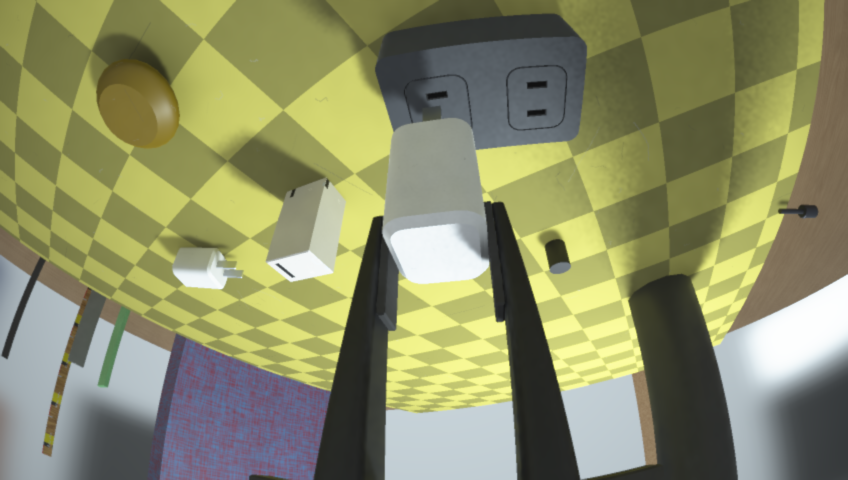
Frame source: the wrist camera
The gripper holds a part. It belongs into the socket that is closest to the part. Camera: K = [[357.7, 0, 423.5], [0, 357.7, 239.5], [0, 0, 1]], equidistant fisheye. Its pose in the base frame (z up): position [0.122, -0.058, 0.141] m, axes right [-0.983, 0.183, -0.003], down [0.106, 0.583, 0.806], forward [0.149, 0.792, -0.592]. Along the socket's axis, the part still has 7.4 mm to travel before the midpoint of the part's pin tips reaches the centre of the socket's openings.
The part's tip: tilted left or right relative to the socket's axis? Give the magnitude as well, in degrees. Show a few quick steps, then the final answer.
Tip at (434, 122)
50 mm back along its center line: (438, 233)
If it were straight, that would be at (438, 232)
The difference has a component of 0.5 px right
At about 3.78 px/mm, that's 0.5 / 3.78 = 0.1 mm
Its tail end leans asin(0.1 / 50) = 0° that way
Answer: 0 degrees
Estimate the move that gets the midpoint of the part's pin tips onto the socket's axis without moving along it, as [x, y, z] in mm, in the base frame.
[-2.0, -0.4, 0.0]
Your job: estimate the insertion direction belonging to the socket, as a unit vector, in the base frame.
[0.00, 0.00, -1.00]
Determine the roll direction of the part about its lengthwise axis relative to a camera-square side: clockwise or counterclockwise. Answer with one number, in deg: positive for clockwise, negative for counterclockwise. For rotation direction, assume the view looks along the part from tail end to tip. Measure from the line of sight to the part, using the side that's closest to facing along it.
-8
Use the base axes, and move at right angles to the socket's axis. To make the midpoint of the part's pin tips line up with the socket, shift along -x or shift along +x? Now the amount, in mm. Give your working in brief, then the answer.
Move right ≈ 1.9 mm, along [-0.99, 0.12, 0.00]
Move to the far side ≈ -0.6 mm, along [0.12, 0.99, 0.00]
x: 1.9 × -0.99 + -0.6 × 0.12 = -2.0 mm
Answer: -x, 2.0 mm
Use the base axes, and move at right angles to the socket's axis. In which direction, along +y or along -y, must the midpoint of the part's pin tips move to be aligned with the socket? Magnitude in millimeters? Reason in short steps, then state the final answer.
Move right ≈ 1.9 mm, along [-0.99, 0.12, 0.00]
Move to the far side ≈ -0.6 mm, along [0.12, 0.99, 0.00]
y: 1.9 × 0.12 + -0.6 × 0.99 = -0.4 mm
Answer: -y, 0.4 mm
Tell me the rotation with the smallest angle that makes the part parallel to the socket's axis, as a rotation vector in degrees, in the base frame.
[1, 0, 0]
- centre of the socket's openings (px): (439, 109)
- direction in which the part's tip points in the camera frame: [0.00, -0.81, 0.59]
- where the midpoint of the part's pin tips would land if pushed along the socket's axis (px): (434, 111)
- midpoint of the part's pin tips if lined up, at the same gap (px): (440, 120)
